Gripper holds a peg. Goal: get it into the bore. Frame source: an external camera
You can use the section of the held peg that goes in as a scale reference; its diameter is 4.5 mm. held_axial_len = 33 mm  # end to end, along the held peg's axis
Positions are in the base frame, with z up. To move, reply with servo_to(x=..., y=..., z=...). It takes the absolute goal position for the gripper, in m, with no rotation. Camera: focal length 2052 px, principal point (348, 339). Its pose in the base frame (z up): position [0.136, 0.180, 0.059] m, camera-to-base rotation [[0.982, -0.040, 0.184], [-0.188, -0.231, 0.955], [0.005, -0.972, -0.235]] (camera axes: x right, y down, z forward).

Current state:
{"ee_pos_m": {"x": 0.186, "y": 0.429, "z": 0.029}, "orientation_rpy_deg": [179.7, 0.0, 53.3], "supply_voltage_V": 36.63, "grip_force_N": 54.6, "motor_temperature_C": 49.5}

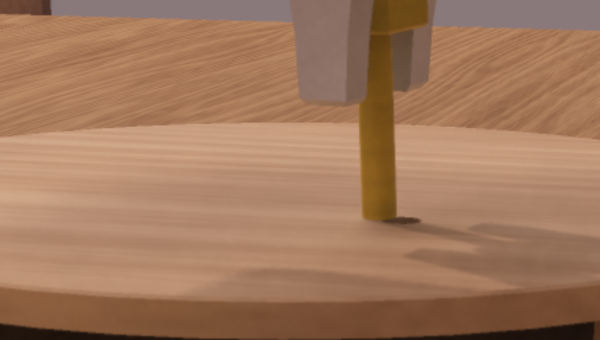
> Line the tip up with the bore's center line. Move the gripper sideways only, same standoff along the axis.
servo_to(x=0.189, y=0.427, z=0.029)
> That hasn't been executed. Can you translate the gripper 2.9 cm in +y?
servo_to(x=0.186, y=0.458, z=0.029)
